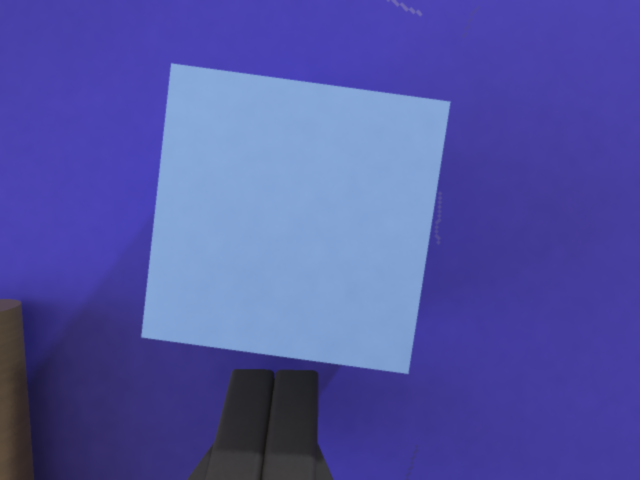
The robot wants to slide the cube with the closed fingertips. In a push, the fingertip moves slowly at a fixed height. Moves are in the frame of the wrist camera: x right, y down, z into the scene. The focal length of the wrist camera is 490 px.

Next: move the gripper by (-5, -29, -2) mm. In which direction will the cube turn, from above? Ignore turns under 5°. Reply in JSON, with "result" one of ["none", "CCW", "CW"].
{"result": "CW"}

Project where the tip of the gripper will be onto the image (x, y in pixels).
(252, 267)

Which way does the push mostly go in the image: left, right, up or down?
up

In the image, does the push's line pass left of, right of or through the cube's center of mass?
Left of it

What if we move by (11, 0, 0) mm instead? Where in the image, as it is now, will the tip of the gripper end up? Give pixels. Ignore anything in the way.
(324, 397)

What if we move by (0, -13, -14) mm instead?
(269, 355)
